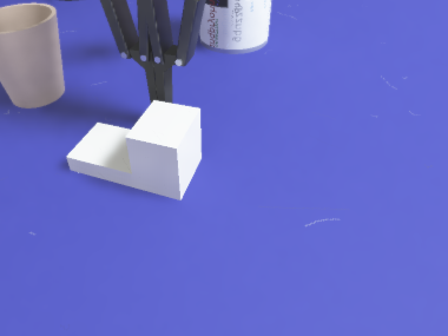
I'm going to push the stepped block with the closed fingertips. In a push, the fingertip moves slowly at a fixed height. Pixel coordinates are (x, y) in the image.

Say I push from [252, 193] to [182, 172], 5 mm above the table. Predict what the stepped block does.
It slides along with almost no turn.
